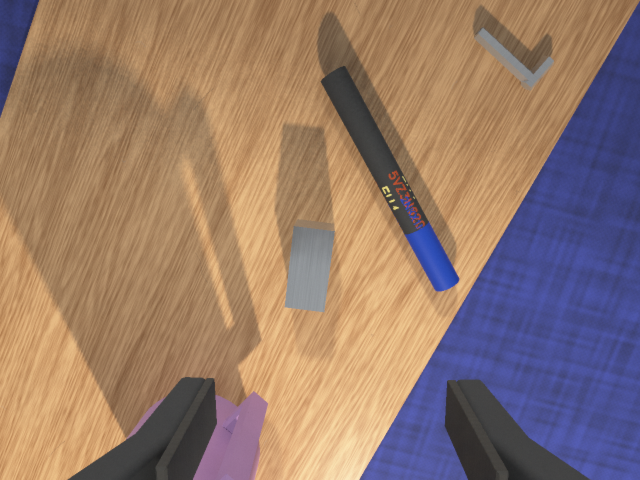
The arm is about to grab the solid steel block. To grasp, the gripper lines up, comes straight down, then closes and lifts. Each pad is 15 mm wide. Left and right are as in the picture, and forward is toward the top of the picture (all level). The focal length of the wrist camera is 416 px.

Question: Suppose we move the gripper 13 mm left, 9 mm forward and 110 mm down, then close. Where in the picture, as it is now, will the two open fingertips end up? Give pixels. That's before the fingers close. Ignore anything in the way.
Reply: (245, 272) and (366, 272)

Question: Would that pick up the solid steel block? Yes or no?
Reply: No
